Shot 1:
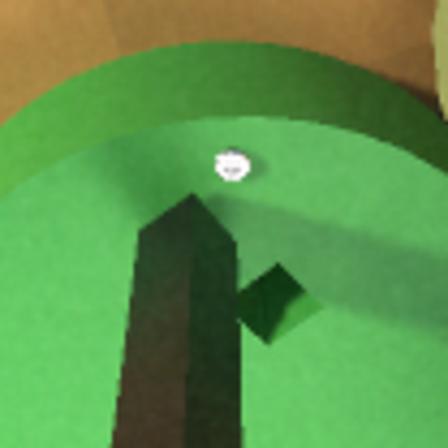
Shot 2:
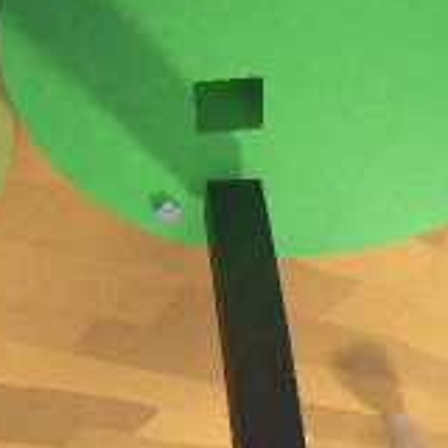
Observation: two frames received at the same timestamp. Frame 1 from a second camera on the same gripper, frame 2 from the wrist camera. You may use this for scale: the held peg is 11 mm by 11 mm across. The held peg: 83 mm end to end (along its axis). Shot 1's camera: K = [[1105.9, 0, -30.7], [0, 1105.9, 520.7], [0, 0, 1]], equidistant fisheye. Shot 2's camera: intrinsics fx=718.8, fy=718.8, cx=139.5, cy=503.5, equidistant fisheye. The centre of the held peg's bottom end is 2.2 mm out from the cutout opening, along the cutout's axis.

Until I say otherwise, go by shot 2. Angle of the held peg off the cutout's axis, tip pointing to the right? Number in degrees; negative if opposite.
+3
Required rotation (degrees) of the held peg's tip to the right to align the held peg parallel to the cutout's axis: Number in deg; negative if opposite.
-3
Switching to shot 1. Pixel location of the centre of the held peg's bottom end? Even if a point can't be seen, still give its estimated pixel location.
(187, 234)
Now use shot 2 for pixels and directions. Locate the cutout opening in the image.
(229, 105)
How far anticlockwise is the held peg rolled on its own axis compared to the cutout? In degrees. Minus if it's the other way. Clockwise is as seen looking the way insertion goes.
-4
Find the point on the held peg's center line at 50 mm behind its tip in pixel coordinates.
(264, 422)
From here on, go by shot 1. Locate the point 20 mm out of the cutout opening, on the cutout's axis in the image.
(286, 386)
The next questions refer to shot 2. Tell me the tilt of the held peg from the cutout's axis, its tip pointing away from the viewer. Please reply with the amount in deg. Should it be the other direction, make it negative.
-7
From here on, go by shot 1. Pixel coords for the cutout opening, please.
(272, 305)
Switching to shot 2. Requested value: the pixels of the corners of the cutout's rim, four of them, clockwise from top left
(193, 82), (263, 76), (262, 128), (197, 134)
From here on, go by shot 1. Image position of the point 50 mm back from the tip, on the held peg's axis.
(178, 432)
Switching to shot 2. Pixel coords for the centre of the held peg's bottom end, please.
(231, 194)
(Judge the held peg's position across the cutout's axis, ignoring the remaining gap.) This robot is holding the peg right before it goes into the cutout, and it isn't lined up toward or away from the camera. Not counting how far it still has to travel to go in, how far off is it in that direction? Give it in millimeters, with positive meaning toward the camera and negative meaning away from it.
-21.2 mm
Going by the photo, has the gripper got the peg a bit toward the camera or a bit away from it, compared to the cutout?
A bit away from the camera, 21.2 mm.
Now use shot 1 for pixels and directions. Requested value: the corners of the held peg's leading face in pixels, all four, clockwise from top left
(143, 229), (192, 195), (232, 240), (183, 272)
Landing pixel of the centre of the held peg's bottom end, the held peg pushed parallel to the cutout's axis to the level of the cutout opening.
(187, 226)
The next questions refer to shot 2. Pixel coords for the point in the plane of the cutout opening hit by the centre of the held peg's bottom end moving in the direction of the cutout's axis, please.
(229, 187)
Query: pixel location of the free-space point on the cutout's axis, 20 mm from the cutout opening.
(247, 176)
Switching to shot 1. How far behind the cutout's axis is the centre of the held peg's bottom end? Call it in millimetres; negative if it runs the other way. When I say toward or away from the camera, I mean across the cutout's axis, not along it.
-17.8
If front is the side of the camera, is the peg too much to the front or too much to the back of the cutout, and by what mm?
Too much to the front, 17.8 mm.
